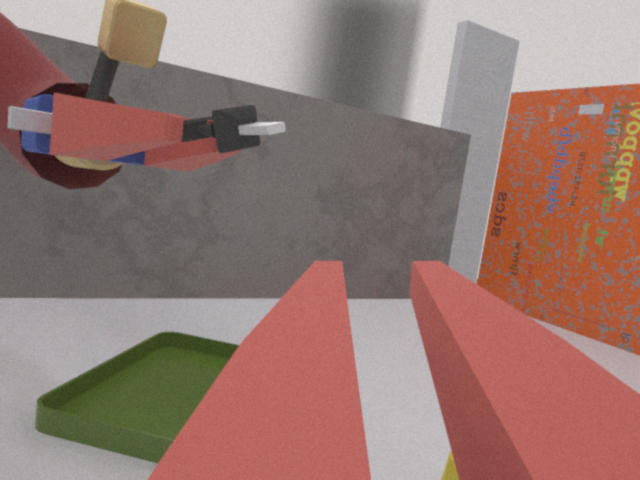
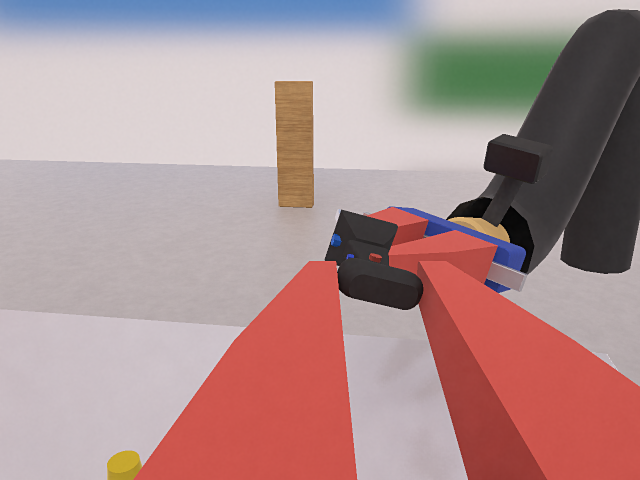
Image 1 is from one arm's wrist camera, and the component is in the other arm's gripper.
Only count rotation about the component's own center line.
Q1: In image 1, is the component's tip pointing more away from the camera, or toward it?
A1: Toward

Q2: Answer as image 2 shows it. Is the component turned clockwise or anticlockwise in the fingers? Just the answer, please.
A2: Clockwise

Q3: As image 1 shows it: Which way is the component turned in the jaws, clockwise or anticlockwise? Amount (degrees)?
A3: Anticlockwise, 17°
